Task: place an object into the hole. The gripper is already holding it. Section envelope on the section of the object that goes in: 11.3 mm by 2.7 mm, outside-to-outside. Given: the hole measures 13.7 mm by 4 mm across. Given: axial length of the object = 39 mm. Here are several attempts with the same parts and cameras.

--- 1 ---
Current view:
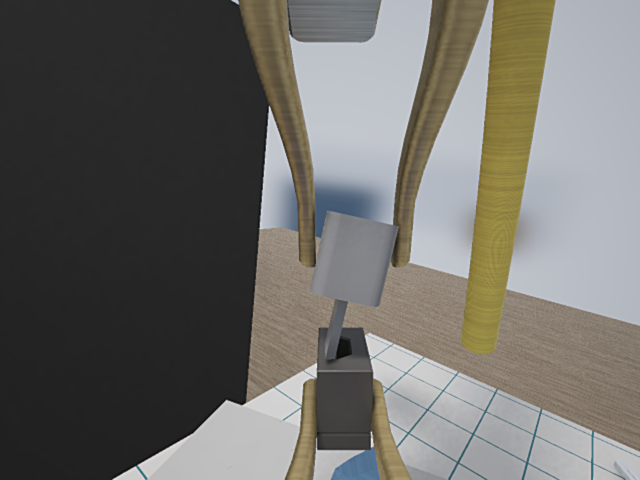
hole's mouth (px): x=342, y=346
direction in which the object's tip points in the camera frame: [-0.22, 0.97, 0.09]
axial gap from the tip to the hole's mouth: 0.9 mm

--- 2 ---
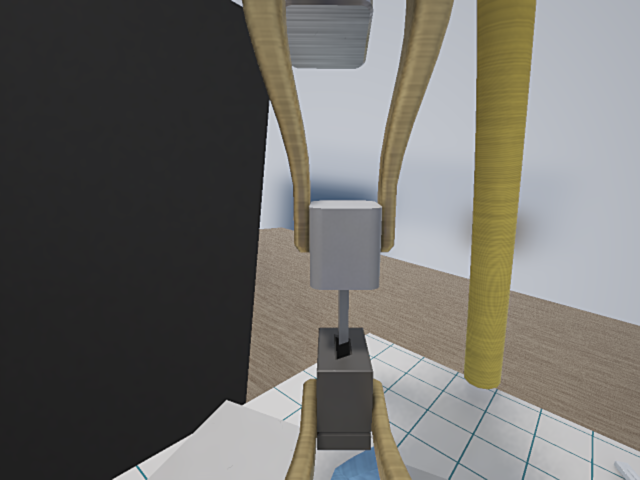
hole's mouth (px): x=342, y=346
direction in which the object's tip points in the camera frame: [0.00, 0.98, 0.22]
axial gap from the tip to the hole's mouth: 3.5 mm

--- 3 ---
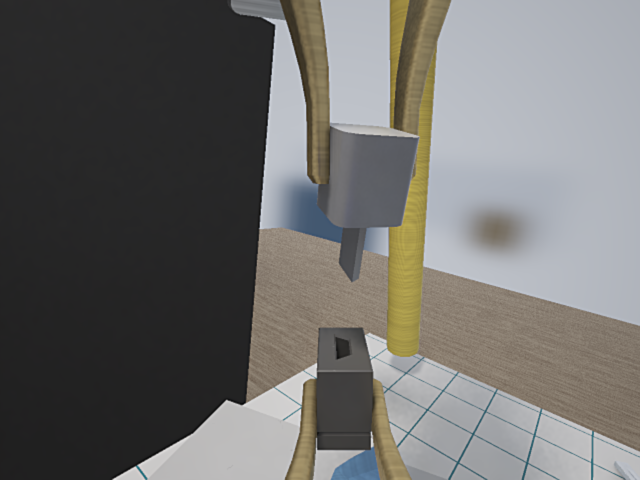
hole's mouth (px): x=342, y=346
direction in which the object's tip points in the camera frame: [-0.09, 0.90, 0.42]
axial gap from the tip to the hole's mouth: 23.1 mm

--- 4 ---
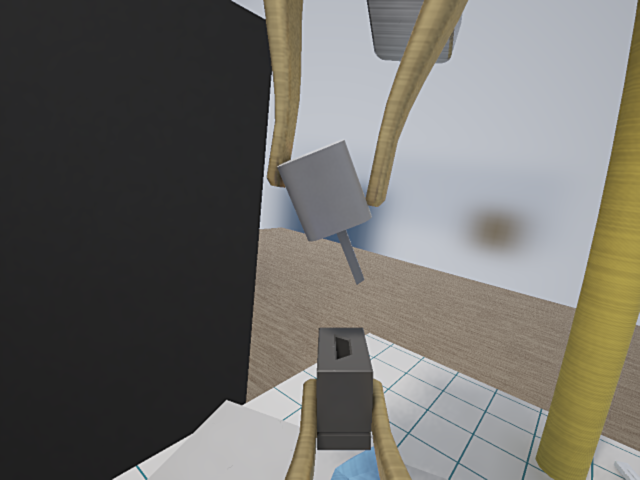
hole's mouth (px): x=342, y=346
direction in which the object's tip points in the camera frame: [0.36, 0.89, 0.28]
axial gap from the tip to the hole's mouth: 20.0 mm

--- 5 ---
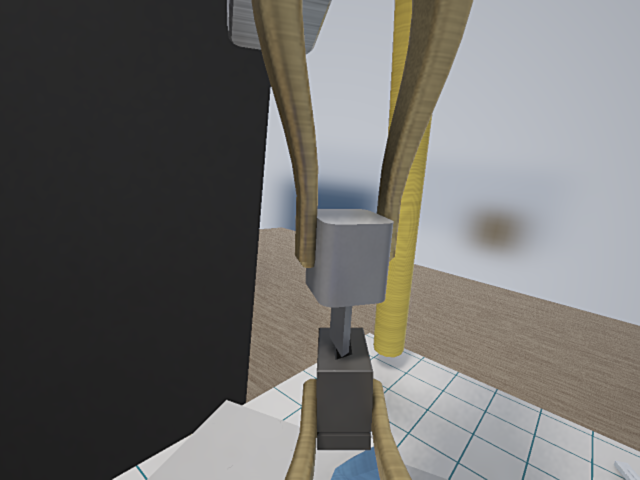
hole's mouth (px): x=342, y=346
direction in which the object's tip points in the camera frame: [-0.05, 0.96, 0.27]
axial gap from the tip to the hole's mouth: 0.9 mm

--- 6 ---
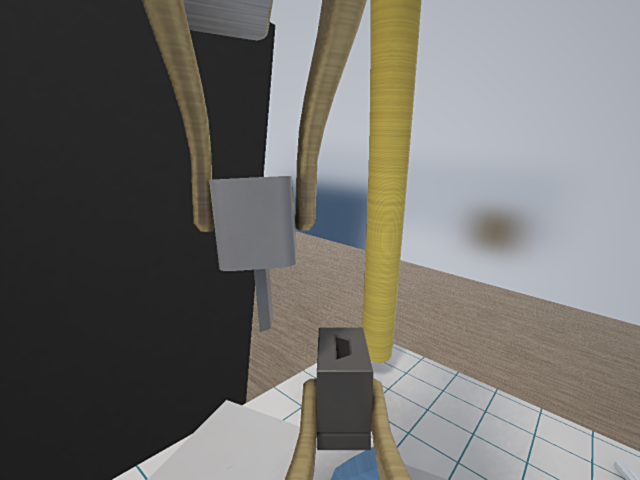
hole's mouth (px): x=342, y=346
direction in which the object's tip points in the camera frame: [0.05, 0.98, 0.20]
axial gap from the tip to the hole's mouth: 10.7 mm

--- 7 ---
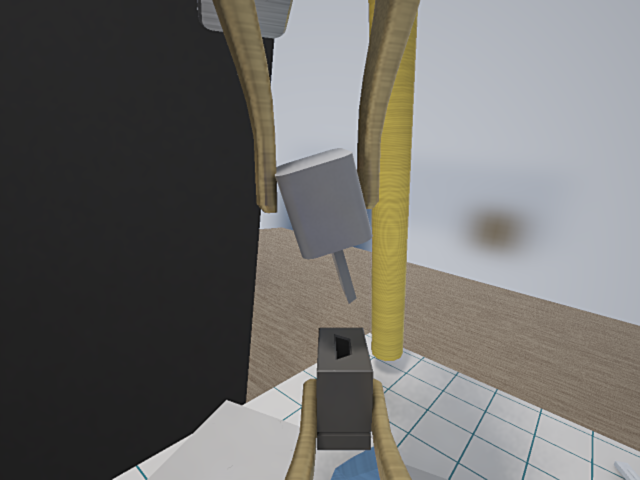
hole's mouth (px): x=342, y=346
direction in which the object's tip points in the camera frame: [0.27, 0.89, 0.36]
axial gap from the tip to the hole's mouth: 16.8 mm

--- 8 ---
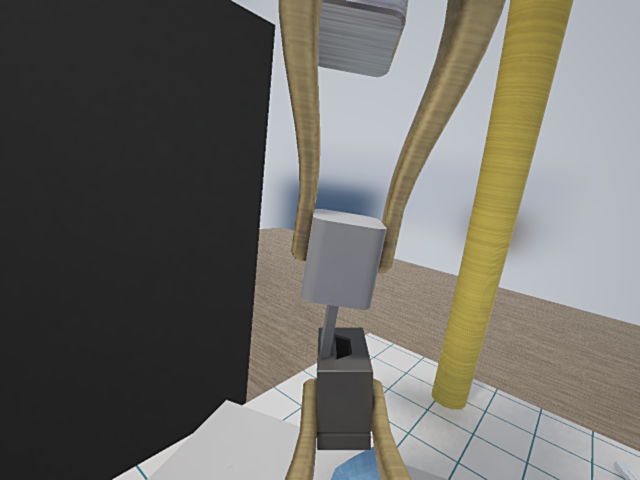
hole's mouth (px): x=342, y=346
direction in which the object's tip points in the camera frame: [-0.16, 0.96, 0.23]
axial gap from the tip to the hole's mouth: 0.6 mm
